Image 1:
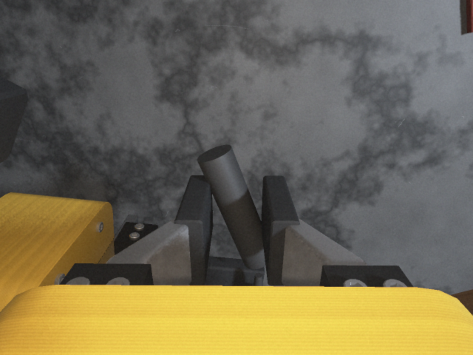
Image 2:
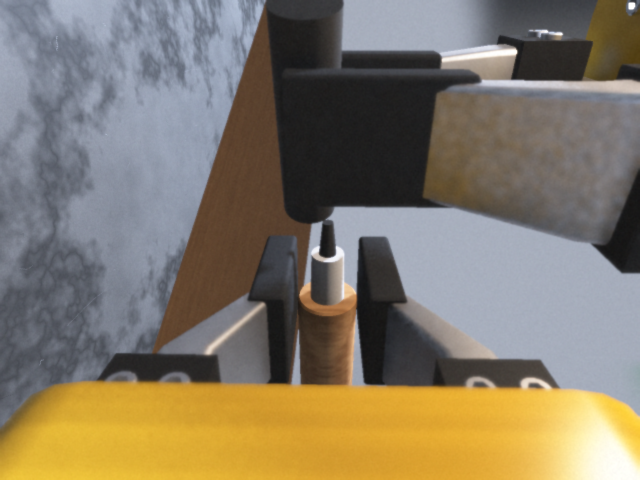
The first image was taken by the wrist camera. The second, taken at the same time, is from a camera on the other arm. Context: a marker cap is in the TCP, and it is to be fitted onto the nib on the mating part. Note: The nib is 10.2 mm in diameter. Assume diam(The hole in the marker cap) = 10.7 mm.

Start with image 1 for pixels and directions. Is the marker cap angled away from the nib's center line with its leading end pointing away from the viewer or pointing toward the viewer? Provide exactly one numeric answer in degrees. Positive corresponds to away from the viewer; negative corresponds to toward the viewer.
+3
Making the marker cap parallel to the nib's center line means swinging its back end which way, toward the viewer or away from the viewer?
away
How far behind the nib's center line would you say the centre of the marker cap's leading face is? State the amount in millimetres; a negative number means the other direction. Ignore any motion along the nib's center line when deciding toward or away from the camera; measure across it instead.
+5.0
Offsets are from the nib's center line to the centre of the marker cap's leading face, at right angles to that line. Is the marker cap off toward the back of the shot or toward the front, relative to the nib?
Toward the back
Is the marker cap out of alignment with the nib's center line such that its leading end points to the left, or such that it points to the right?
right
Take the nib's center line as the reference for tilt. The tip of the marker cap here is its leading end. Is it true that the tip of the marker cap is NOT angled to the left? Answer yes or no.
yes
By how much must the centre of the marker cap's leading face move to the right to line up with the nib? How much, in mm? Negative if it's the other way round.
+0.3
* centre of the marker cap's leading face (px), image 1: [258, 258]
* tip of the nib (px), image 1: [258, 275]
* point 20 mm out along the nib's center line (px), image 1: [260, 235]
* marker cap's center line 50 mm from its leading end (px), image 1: [214, 154]
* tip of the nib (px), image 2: [328, 222]
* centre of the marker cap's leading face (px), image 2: [309, 205]
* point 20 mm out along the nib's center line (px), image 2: [328, 150]
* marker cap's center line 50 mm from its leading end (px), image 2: [304, 5]
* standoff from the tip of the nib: 4.9 mm
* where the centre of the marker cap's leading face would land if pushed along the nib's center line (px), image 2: [309, 221]
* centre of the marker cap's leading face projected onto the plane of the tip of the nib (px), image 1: [258, 267]
